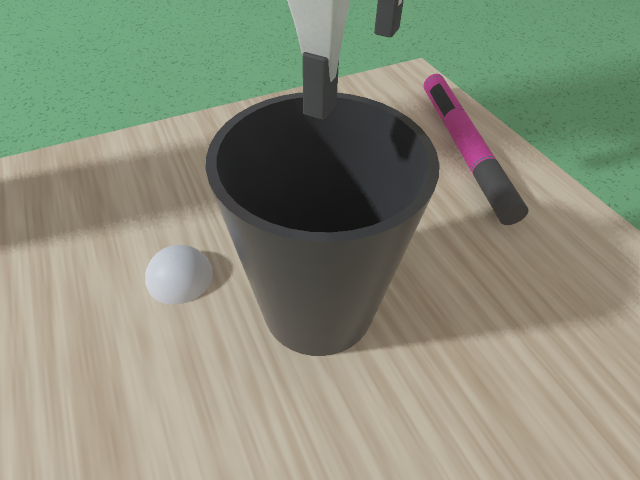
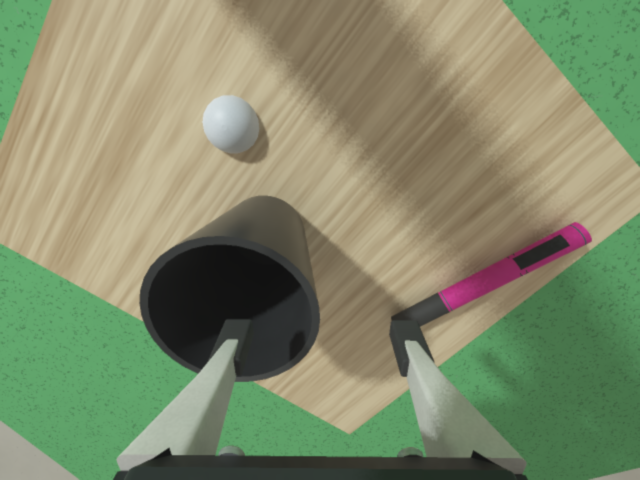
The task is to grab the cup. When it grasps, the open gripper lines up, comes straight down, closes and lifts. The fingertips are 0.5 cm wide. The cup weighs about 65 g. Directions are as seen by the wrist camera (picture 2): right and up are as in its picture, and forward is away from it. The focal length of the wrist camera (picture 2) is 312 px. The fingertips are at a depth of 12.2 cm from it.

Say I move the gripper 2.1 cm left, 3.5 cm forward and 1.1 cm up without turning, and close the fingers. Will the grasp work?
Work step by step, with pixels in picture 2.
Open fingertips: [226, 286] and [331, 286]
Their height above the table: 6.8 cm
Way in: clear.
The fingers overlap it by 2.5 cm from their tips.
Width at the pads: 0.4 cm
Once gripped, the pads press on it head-on.
Weight: about 65 g
Center of mass: [253, 263], 3.5 cm horizontally from the middle of where it's gripped
The pads can hold that.
Answer: Yes
